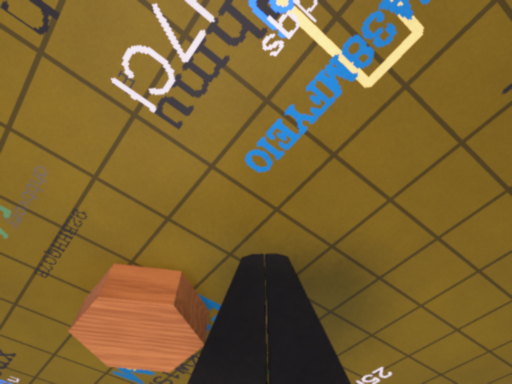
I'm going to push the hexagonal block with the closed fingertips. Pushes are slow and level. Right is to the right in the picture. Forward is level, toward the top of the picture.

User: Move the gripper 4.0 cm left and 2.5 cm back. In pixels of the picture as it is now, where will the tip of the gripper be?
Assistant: (157, 305)

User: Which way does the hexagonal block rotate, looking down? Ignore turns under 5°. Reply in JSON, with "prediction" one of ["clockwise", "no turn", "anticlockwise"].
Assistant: {"prediction": "anticlockwise"}

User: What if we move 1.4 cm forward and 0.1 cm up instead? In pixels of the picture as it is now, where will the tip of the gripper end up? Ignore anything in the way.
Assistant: (265, 227)
